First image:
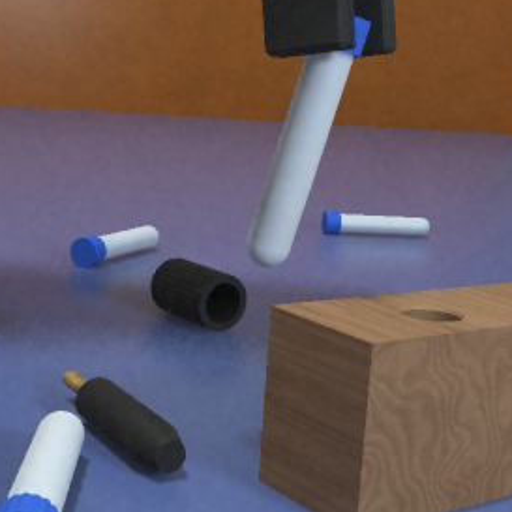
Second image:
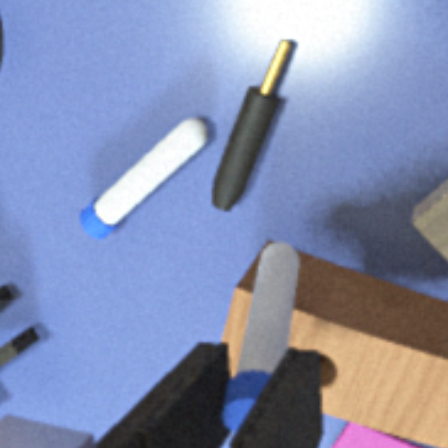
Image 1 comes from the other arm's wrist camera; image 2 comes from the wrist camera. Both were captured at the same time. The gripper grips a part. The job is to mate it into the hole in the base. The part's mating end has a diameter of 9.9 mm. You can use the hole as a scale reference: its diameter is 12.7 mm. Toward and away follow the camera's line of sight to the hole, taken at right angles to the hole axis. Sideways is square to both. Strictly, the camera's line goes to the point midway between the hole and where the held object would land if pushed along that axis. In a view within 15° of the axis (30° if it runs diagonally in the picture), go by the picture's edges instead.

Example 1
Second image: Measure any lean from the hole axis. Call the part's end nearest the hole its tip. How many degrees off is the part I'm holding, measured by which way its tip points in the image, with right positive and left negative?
-10.8°

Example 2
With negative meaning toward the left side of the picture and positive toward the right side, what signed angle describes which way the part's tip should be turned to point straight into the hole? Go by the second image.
+10.8°

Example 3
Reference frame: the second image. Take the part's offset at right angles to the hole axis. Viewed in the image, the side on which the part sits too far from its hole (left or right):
Left

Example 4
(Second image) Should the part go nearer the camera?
No

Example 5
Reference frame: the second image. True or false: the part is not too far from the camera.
True

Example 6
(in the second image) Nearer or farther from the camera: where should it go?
farther

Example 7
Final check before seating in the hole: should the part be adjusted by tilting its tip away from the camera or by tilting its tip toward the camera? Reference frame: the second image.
It should be adjusted by tilting its tip 8.6° away from the camera.

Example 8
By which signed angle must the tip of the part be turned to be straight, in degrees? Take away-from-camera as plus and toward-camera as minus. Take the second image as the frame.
+8.6°
